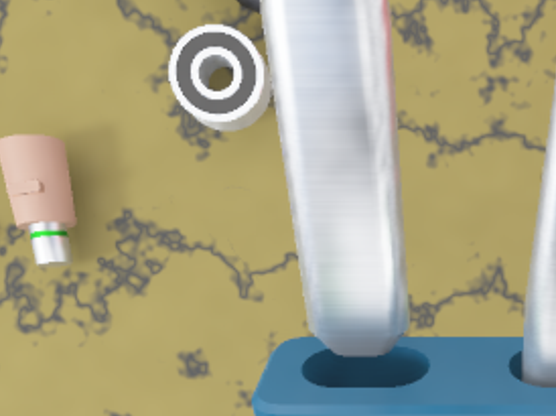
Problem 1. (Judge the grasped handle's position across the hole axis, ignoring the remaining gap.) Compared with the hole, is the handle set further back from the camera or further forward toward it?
Further back
